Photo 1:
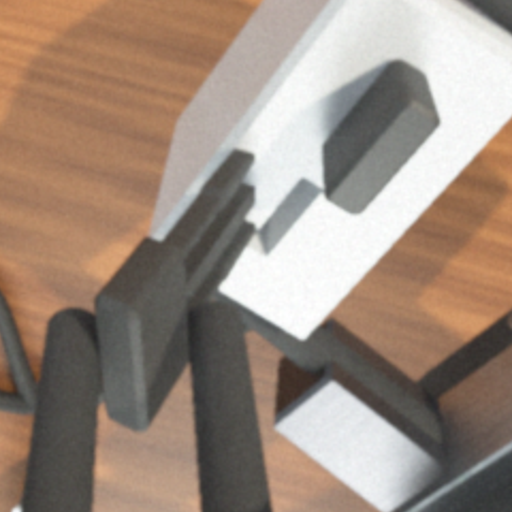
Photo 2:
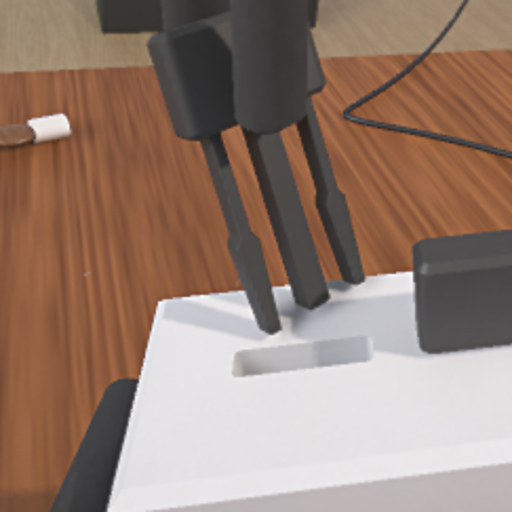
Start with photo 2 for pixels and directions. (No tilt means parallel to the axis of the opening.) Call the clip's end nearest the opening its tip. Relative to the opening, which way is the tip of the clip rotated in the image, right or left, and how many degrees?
Right, 9.9 degrees
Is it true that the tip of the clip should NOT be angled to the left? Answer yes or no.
no
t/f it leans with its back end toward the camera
false
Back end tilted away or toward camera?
away
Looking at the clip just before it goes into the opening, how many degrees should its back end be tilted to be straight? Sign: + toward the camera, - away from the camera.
+17.3°
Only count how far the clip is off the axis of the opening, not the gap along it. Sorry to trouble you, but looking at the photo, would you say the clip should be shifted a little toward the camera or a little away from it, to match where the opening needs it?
toward
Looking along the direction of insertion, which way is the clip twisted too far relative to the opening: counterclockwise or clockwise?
counterclockwise
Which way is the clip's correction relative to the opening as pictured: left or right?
Left
